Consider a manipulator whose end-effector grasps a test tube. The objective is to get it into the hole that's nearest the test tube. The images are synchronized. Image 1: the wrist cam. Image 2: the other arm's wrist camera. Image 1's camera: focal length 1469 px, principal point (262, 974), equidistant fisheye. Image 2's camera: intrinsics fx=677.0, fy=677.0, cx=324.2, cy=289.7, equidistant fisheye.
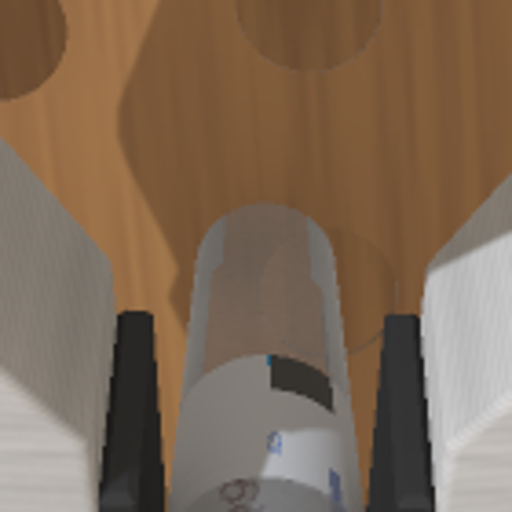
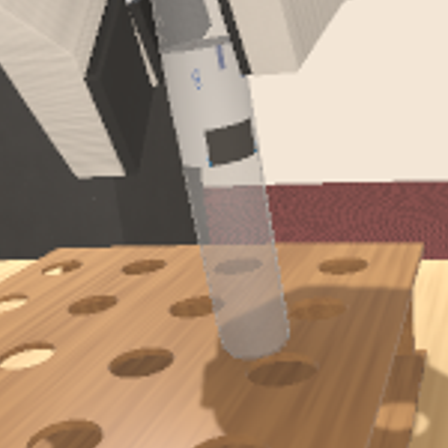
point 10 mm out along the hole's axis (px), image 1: (331, 316)
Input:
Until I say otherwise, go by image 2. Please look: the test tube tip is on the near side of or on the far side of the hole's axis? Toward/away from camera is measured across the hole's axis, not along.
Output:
far side
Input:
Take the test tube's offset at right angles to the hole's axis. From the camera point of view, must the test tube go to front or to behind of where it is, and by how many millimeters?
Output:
To front, 6.0 mm
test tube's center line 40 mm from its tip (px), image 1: (265, 450)
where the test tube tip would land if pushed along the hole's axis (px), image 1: (265, 256)
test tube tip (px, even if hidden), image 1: (265, 262)
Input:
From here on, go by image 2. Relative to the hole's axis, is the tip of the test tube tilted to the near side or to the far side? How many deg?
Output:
far side, 8°
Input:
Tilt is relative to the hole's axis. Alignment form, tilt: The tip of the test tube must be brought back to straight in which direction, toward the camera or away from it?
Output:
The tip must be brought back 8° toward the camera.
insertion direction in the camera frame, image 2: [0.08, 0.93, 0.35]
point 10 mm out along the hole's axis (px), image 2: (275, 319)
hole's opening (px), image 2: (281, 368)
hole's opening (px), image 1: (328, 293)
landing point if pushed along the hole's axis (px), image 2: (258, 357)
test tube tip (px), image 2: (256, 341)
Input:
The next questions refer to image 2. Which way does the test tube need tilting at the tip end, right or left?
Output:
Left
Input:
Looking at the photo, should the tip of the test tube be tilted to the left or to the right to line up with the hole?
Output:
To the left.
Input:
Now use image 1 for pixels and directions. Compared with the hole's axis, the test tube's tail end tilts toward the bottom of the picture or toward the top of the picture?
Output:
down
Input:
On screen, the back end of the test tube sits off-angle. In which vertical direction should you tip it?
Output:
Up
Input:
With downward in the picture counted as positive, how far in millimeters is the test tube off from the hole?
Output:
-3.8 mm
